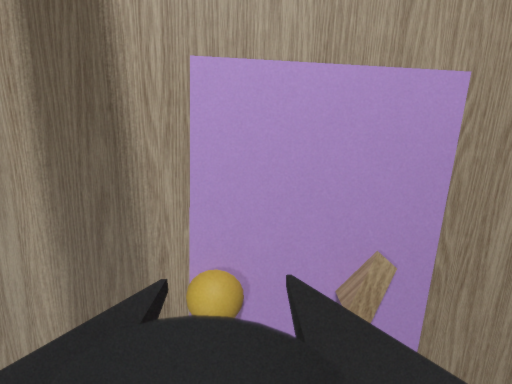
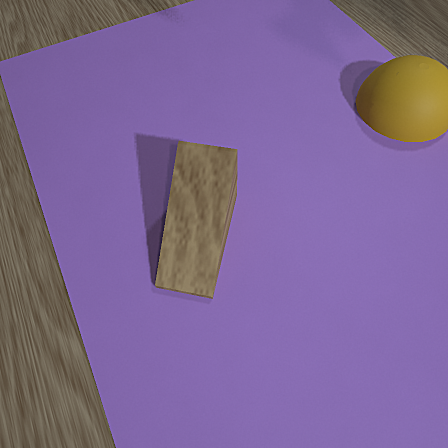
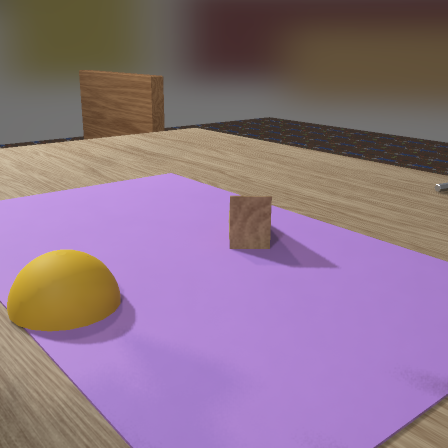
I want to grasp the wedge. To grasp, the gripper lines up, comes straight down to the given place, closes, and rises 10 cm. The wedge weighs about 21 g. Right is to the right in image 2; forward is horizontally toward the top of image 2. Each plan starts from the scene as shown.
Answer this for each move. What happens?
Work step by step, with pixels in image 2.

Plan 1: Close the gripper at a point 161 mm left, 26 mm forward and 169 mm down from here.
Open fingertips: (156, 241) and (241, 196)
Their height above the table: 19 mm
Way in: clear.
The fingers overlap it by 11 mm from their tips.
They meet a corner or a slope.
That's too steep for friction to hold.
Answer: It slips out of the fingers as they lift.

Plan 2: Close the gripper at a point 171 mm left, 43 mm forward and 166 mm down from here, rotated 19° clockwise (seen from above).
Open fingertips: (133, 193) and (226, 175)
Their height above the table: 23 mm
Way in: a finger hits the wedge at (227, 153).
Answer: A finger hits the wedge on the way in.
